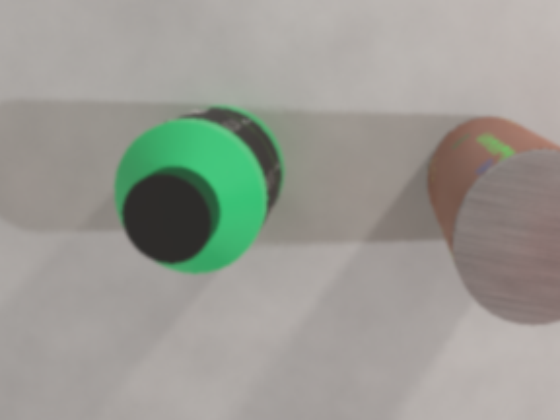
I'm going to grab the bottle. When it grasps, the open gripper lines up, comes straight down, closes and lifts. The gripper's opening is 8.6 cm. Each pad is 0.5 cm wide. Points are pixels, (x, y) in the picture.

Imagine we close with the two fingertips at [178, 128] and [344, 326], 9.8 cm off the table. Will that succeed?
No
